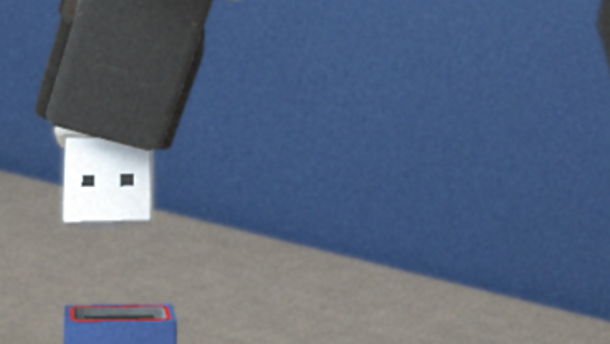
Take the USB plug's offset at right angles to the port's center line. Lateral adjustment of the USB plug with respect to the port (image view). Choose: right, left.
Right
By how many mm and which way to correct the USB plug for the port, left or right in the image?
1.8 mm right
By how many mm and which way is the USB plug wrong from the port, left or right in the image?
1.8 mm left
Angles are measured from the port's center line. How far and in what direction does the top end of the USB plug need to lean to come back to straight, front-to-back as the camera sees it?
29° toward the camera
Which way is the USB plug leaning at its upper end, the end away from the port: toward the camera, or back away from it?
Back away from it
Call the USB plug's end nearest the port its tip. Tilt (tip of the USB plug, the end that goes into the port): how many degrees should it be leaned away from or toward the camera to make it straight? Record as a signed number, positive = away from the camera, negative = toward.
29°
